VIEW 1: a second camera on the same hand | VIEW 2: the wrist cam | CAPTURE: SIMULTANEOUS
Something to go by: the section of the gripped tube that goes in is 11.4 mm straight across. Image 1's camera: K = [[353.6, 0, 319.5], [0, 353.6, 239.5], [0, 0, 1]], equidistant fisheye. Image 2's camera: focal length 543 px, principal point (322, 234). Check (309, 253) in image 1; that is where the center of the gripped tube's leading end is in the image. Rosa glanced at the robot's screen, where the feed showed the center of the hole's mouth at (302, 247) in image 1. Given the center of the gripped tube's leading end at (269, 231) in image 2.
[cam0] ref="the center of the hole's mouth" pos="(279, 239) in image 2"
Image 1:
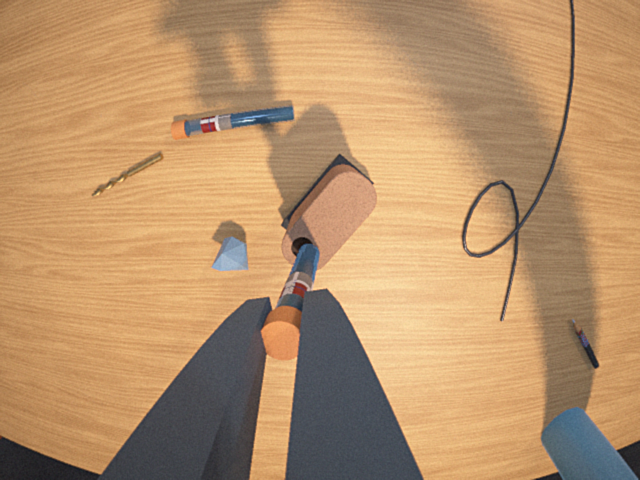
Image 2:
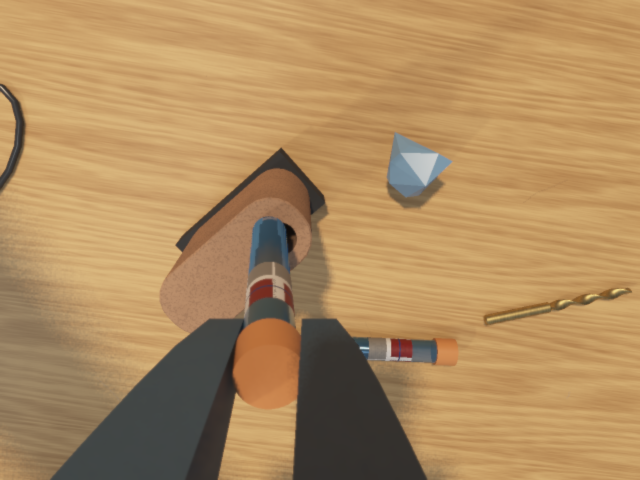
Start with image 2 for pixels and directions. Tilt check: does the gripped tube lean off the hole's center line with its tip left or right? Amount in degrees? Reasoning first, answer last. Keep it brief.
Tip at (269, 231)
50 mm back along its center line: (269, 291)
If it were straight, that would be at (258, 286)
The difference has a component of 11.7 px right
At about 3.97 px/mm, that's 11.7 / 3.97 = 2.9 mm
Its rear end leans asin(2.9 / 50) = 3° that way, so its tip points left
Answer: left, 3°

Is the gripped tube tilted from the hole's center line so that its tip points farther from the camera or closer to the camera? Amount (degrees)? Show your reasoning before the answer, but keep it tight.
If it were straight, the gripped tube would be seen about 17° from end-on
It's seen about 18° from end-on
Its rear end leans 18 - 17 = 1° farther from the camera, so its tip points closer to the camera
Answer: closer, 1°

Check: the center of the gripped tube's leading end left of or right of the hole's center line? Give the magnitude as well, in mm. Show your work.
Tip at (269, 231), hole at (279, 239)
Gap along the axis ≈ 1.8 mm
Pushed straight in, it lands at (269, 230)
Its miss has a component of 11.1 px left
Scale that way ≈ 2.91 px/mm
Offset = 11.1 / 2.91 = 3.8 mm
Answer: left, 3.8 mm

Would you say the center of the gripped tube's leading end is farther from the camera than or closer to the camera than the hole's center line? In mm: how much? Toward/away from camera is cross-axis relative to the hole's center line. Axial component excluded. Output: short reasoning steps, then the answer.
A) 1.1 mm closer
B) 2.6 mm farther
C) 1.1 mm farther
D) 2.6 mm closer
Image 2: tip at (269, 231), hole at (279, 239)
Image 1: tip at (309, 253), hole at (302, 247)
Let g be the gap along the axis, d the offset away from image 2's camera, and s the offset to the right in image 2
s ≈ -3.8 mm
In image 2 it looks -2.1 mm out along the axis: 0.29 g + 0.95 d + 0.03 s = -2.1
In image 1 it looks 2.4 mm out along the axis: 0.3 g - 0.94 d + 0.16 s = 2.4
Solving: g = 1.8 mm, d = -2.6 mm
Answer: D
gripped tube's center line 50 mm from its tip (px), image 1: (297, 290)
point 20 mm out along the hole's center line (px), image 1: (300, 260)
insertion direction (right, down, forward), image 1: [0.00, -0.27, 0.96]
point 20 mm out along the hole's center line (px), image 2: (276, 257)
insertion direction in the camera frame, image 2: [-0.04, -0.29, 0.96]
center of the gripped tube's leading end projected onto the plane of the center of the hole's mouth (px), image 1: (309, 252)

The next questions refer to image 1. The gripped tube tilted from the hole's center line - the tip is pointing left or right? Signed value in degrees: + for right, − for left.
3
